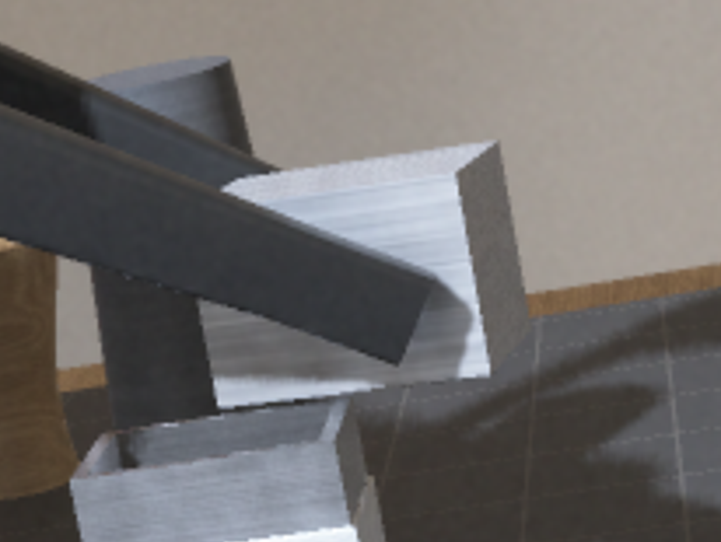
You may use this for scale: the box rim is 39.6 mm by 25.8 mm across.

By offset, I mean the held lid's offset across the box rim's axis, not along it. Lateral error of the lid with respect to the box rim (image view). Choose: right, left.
Right
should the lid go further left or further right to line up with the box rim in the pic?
further left
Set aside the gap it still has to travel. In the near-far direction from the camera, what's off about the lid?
It's too far from the camera.
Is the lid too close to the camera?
No.
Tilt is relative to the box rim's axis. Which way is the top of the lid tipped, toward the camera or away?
away
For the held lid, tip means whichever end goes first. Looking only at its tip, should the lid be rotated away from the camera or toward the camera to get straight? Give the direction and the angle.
Away from the camera, 2°
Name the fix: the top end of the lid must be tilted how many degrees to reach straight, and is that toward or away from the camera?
2 degrees toward the camera
